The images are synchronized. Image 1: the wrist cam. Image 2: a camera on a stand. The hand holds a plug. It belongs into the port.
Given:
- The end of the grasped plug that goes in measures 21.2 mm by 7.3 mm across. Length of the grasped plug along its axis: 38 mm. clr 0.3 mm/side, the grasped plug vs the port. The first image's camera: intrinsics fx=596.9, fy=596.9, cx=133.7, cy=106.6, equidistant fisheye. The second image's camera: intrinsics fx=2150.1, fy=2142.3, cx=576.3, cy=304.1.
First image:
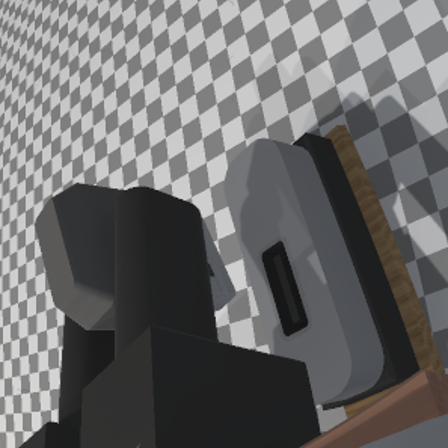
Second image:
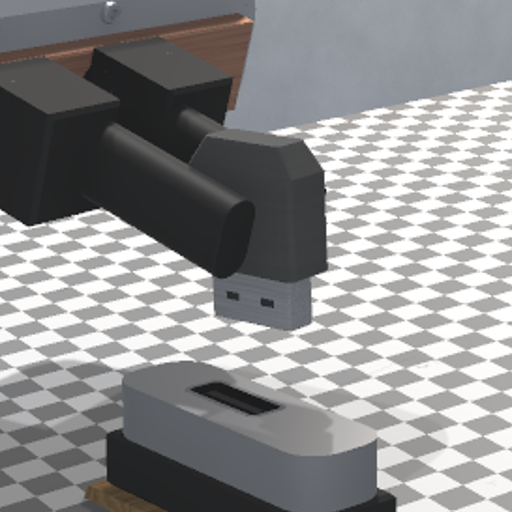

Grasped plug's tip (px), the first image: [210, 262]
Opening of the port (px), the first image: [284, 288]
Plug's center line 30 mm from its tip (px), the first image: [91, 254]
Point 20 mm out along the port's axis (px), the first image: [218, 286]
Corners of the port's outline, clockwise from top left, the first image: [260, 254], [282, 238], [309, 325], [285, 338]
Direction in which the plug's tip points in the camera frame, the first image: [0.82, 0.20, 0.54]
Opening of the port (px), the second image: [234, 398]
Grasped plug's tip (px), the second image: [263, 319]
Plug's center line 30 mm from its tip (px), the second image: [256, 177]
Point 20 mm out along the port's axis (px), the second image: [233, 307]
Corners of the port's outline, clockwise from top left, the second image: [187, 389], [217, 381], [283, 407], [252, 416]
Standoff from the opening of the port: 18.5 mm
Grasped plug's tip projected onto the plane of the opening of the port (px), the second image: [263, 404]
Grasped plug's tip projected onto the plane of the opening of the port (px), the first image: [269, 266]

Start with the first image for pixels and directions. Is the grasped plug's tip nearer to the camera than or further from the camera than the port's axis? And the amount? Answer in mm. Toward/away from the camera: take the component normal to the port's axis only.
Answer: Further, 5.0 mm

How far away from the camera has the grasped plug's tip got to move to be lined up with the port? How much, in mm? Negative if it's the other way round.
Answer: -5.0

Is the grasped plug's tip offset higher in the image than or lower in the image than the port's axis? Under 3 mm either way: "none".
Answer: Higher

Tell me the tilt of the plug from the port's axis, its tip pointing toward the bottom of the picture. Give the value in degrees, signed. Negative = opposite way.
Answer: -0.7

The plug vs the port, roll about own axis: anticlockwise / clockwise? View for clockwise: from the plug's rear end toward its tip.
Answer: Anticlockwise

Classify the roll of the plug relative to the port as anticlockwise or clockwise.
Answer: Anticlockwise

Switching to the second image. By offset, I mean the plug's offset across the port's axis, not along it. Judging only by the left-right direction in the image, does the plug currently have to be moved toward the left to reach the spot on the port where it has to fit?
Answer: Yes

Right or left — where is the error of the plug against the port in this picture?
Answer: Right

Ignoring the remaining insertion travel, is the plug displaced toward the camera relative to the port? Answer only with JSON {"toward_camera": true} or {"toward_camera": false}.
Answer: {"toward_camera": true}

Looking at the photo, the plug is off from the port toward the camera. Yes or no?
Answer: Yes
